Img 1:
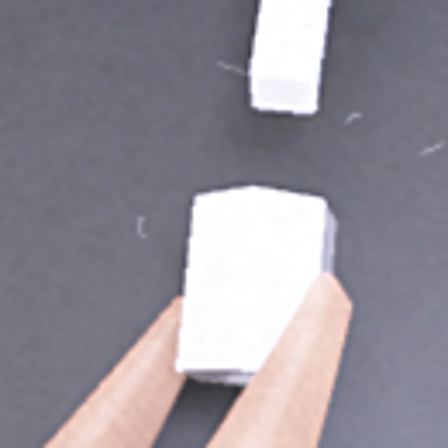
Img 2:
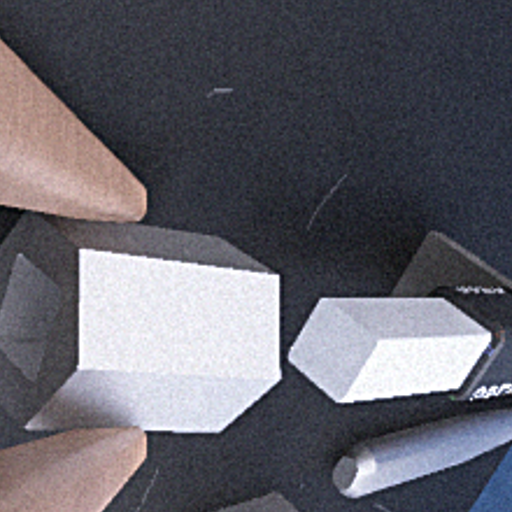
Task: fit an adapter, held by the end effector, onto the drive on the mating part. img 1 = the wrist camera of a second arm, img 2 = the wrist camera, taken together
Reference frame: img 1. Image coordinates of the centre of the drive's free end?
(283, 94)
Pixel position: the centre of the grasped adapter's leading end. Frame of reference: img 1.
(267, 208)
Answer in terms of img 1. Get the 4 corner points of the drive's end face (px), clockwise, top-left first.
(250, 74), (314, 80), (314, 113), (253, 107)
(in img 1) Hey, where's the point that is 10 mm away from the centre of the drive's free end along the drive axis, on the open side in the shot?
(276, 136)
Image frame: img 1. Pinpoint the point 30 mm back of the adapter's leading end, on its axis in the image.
(253, 360)
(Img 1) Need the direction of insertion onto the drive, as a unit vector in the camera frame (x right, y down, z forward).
[0.13, -0.88, 0.46]
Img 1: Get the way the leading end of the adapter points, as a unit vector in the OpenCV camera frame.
[0.09, -0.95, 0.28]
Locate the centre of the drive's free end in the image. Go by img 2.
(331, 349)
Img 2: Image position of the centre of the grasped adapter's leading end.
(221, 333)
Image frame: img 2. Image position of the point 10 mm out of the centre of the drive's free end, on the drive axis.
(295, 351)
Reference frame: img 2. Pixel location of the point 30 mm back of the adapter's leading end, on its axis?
(49, 318)
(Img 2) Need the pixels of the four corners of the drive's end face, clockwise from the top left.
(322, 295), (380, 341), (340, 405), (286, 357)
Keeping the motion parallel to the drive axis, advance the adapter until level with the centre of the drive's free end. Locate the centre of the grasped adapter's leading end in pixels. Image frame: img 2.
(310, 330)
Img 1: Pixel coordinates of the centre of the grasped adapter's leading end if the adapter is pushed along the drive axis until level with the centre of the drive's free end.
(282, 106)
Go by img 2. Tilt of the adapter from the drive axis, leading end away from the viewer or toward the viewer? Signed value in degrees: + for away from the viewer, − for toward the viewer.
-10
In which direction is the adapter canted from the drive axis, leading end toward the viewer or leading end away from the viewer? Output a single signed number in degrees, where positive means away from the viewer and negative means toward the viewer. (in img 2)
-10
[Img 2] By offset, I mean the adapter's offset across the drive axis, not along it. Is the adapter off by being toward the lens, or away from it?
Away from the lens, 3.7 mm.
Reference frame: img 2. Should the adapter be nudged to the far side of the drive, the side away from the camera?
No
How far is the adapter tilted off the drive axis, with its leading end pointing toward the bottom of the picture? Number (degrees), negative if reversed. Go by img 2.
5
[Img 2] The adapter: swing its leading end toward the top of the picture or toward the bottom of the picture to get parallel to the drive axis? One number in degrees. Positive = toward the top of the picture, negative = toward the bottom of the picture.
5
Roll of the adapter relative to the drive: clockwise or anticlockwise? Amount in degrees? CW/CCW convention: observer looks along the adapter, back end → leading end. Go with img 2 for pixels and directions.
anticlockwise, 9°
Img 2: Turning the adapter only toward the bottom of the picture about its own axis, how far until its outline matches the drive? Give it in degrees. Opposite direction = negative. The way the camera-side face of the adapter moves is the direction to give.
9
